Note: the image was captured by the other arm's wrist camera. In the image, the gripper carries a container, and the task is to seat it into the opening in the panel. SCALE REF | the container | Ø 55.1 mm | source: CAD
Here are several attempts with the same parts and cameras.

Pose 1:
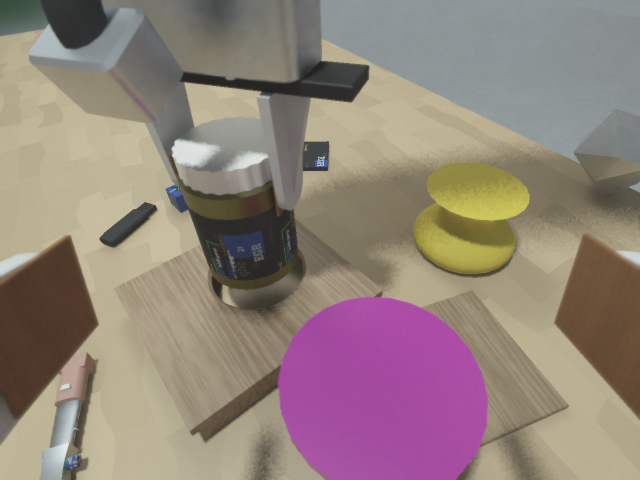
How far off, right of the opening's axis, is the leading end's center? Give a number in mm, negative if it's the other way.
0.0

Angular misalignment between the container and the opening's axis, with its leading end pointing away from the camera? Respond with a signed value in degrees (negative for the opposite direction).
0.0

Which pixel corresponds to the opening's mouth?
(257,269)

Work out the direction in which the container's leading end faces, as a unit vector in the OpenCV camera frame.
[0.04, 0.72, 0.69]

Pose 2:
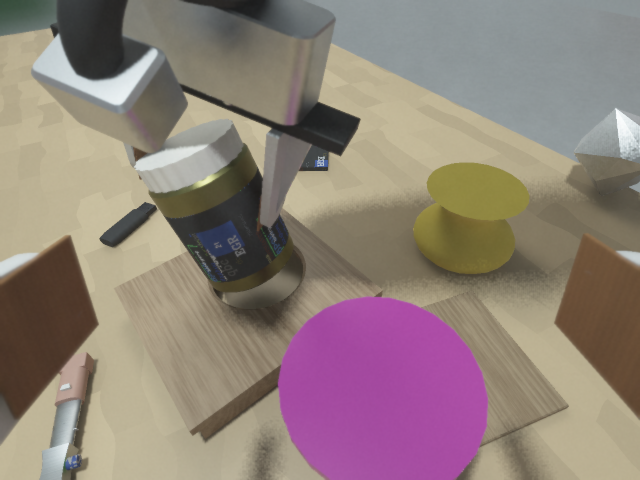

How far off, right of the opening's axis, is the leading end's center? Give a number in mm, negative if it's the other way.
-1.7

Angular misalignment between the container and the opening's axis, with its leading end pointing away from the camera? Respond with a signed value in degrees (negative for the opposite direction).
-12.2

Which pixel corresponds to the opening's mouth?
(257,269)

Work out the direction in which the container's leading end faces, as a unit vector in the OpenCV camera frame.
[0.33, 0.77, 0.55]

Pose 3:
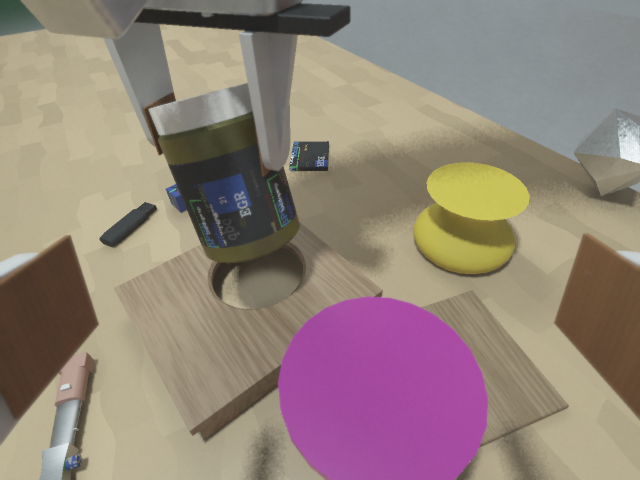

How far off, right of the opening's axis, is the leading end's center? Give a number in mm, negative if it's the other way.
2.0

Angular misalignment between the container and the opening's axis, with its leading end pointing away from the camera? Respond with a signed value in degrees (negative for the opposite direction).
-20.3

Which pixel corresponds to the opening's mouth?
(257,269)

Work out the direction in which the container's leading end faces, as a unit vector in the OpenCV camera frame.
[0.23, 0.88, 0.42]

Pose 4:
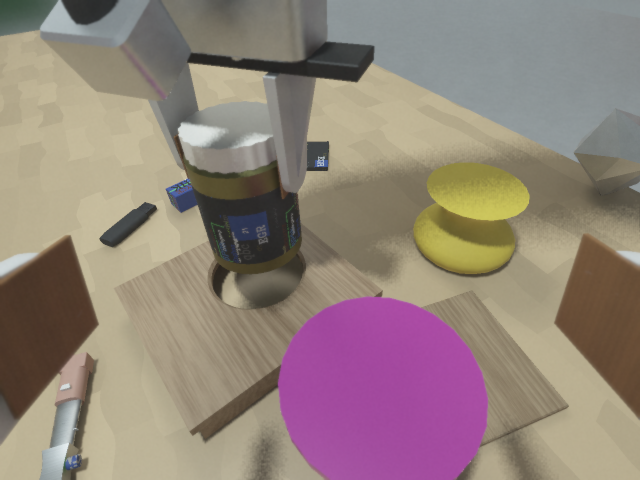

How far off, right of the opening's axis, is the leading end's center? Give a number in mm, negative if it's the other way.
4.0

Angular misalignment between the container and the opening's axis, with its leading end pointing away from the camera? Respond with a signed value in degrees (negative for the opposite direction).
-1.5

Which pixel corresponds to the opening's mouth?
(257,269)

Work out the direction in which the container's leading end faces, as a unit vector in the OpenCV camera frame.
[0.04, 0.74, 0.67]

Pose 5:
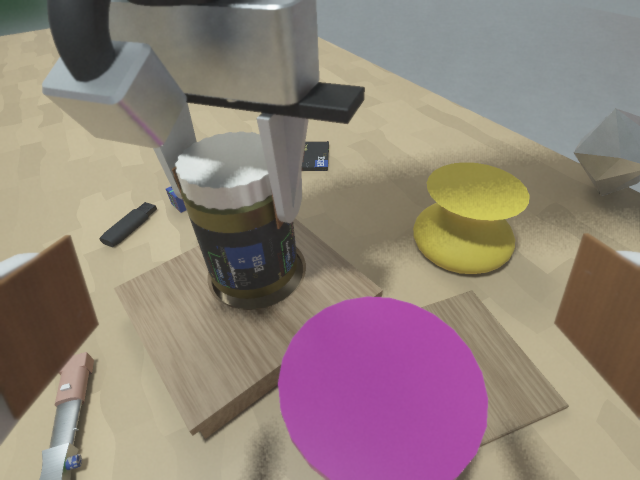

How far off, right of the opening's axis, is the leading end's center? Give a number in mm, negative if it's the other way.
-1.2

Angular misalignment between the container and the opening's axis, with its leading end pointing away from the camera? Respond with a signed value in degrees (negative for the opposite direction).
0.2

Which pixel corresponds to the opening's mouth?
(257,269)

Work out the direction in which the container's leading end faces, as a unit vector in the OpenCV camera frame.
[0.03, 0.72, 0.69]

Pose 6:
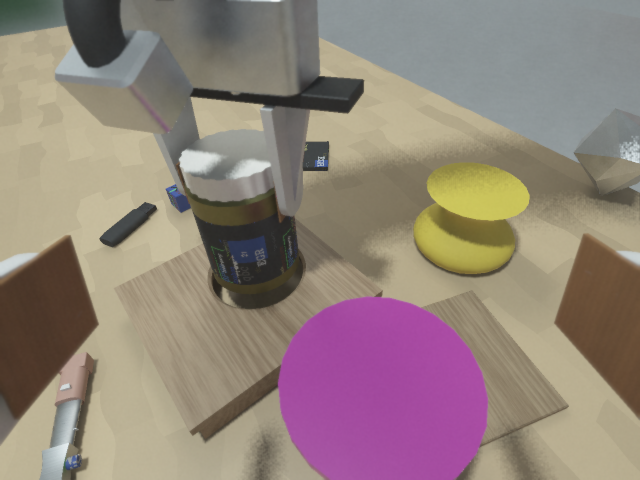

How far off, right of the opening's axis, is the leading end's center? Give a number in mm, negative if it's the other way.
0.7

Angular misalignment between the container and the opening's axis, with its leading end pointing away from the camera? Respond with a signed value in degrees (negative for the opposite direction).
-2.0

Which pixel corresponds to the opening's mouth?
(257,269)

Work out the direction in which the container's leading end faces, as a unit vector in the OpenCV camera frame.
[0.04, 0.75, 0.66]

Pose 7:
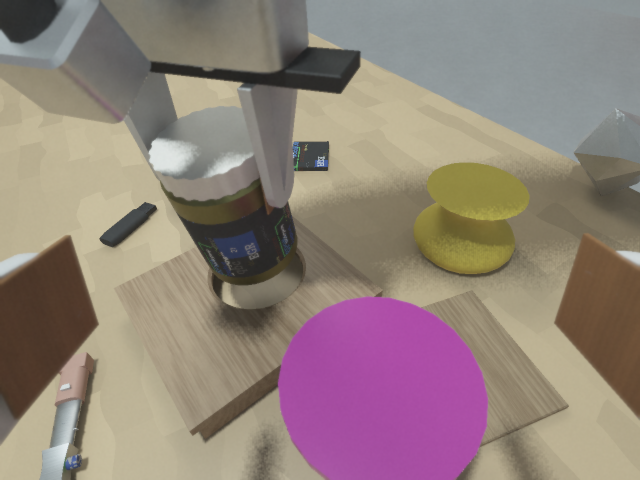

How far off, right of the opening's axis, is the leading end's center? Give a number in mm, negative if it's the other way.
0.5

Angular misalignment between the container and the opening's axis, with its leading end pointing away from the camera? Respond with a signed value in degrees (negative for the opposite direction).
6.2

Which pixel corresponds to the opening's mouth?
(257,269)

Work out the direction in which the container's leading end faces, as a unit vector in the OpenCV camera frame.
[0.12, 0.62, 0.78]

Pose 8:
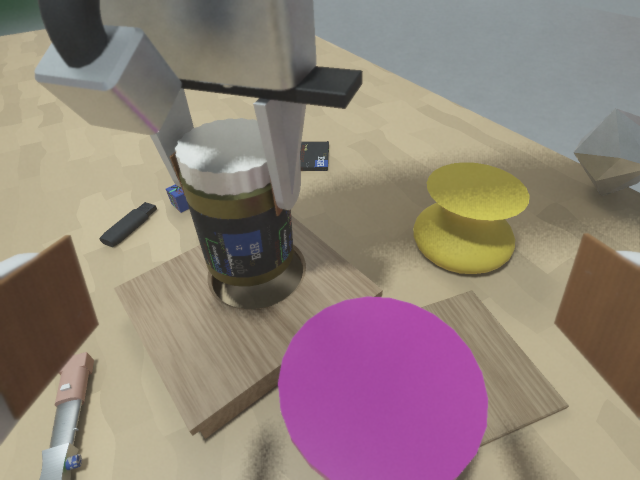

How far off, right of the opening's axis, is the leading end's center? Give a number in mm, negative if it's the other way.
-2.0

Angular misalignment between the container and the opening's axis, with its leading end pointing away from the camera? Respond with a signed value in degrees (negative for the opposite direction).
1.4

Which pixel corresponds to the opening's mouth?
(257,269)

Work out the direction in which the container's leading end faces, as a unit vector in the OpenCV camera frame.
[-0.01, 0.72, 0.70]
